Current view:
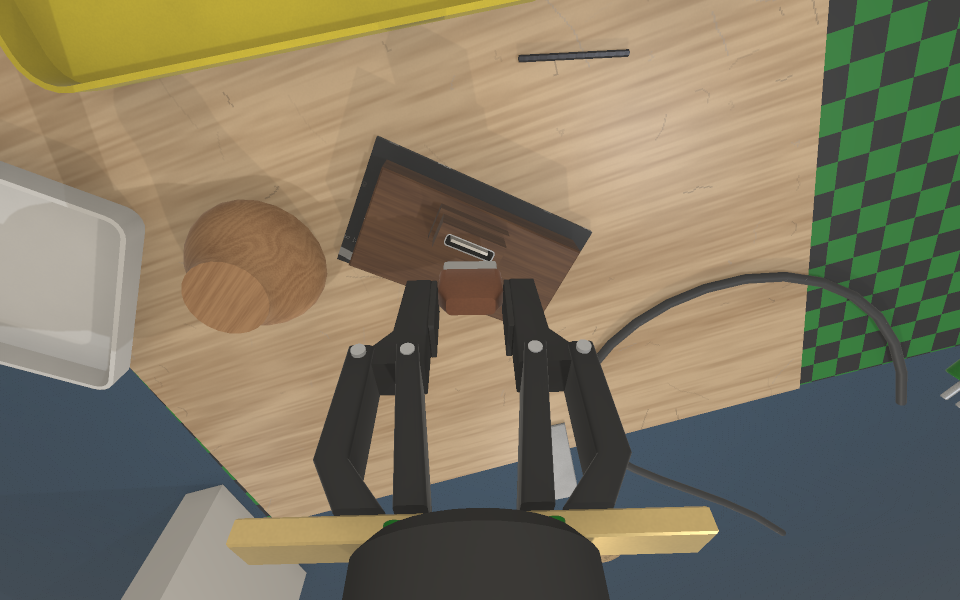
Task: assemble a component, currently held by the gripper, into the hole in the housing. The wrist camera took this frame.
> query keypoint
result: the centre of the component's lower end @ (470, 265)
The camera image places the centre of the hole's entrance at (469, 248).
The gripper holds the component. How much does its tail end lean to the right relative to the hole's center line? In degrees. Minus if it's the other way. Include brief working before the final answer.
Leading end at (470, 265)
30 mm back along its center line: (470, 305)
If it were straight, that would be at (472, 300)
The difference has a component of 2.5 px to the left
At about 2.68 px/mm, that's 2.5 / 2.68 = 0.9 mm
Its tail end leans asin(0.9 / 30) = 2° that way, so its leading end points to the right
So: -2
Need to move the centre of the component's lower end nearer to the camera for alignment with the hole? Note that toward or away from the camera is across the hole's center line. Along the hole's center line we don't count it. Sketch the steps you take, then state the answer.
Leading end at (470, 265), hole at (469, 248)
Gap along the axis ≈ 11.1 mm
Pushed straight in, it lands at (469, 255)
Its miss has a component of 7.0 px further from the camera
Scale that way ≈ 2.03 px/mm
Offset = 7.0 / 2.03 = 3.4 mm
So: Yes
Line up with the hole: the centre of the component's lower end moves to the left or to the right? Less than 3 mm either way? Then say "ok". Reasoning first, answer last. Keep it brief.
Leading end at (470, 265), hole at (469, 248)
Gap along the axis ≈ 11.1 mm
Pushed straight in, it lands at (469, 255)
Its miss has a component of 0.8 px to the left
Scale that way ≈ 2.2 px/mm
Offset = 0.8 / 2.2 = 0.4 mm
So: ok
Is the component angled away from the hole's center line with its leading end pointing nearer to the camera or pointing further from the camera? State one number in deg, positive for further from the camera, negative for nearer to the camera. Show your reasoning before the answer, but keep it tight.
If it were straight, the component would be seen about 25° from end-on
It's seen about 29° from end-on
Its tail end leans 29 - 25 = 4° further from the camera, so its leading end points nearer to the camera
So: -4
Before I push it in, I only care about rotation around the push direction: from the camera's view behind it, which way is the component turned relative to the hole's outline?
Counterclockwise
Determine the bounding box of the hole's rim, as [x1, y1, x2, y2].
[445, 235, 493, 260]
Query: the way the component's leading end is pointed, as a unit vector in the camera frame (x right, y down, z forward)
[-0.02, -0.54, 0.84]
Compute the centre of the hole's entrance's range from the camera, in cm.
19.2 cm
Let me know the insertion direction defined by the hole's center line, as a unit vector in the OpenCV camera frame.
[-0.05, -0.48, 0.87]
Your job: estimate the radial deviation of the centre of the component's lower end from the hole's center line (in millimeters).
3.5
